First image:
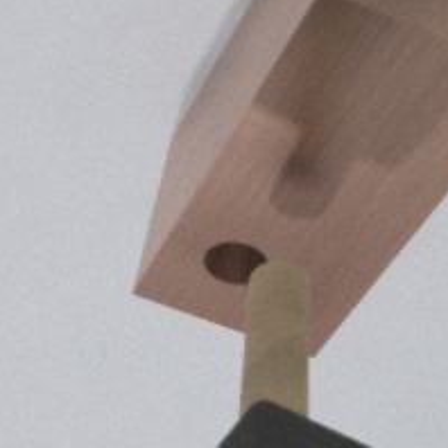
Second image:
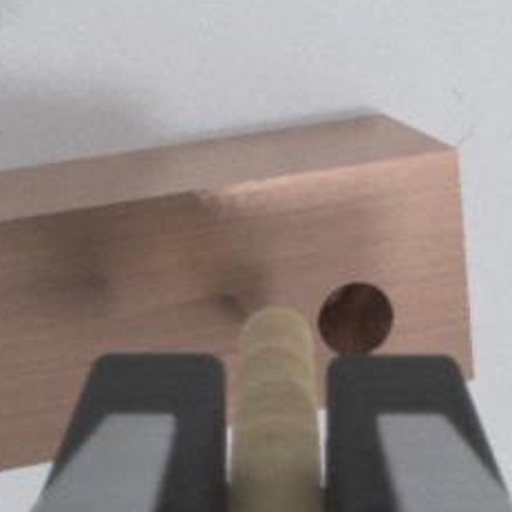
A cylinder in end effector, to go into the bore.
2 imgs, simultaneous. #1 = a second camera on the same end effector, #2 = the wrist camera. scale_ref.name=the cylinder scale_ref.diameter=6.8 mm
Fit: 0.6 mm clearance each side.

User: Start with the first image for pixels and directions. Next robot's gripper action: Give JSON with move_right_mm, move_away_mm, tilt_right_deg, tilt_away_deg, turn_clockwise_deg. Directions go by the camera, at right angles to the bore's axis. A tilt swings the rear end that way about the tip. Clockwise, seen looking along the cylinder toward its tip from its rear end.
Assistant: {"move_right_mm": -5.4, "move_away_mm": 8.8, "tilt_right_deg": -3, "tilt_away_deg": 12, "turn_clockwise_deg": 0}
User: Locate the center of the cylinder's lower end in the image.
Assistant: [279, 284]
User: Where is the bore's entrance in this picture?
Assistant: [236, 263]
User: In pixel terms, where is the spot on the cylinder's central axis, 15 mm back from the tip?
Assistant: [274, 387]
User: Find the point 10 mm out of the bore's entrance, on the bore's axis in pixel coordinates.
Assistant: [223, 334]
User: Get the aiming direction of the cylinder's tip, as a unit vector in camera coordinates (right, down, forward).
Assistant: [0.00, -0.42, 0.91]
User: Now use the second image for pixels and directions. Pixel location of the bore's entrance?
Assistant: [355, 319]
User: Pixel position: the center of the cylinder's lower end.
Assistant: [276, 341]
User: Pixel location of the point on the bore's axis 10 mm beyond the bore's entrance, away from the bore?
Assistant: [383, 350]
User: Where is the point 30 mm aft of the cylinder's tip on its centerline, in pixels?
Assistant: [275, 487]
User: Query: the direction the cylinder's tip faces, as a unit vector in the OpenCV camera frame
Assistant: [-0.02, -0.30, 0.95]
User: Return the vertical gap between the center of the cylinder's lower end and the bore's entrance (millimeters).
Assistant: 9 mm
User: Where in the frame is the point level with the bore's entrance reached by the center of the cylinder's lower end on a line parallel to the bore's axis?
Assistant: [258, 314]
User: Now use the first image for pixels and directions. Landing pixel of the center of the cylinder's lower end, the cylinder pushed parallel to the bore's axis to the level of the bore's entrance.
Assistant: [288, 223]
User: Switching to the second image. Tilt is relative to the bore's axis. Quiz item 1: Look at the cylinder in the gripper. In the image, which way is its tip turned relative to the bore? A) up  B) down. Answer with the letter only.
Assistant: A
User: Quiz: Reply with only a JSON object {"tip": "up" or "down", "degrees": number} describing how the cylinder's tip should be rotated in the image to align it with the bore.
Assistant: {"tip": "down", "degrees": 2}
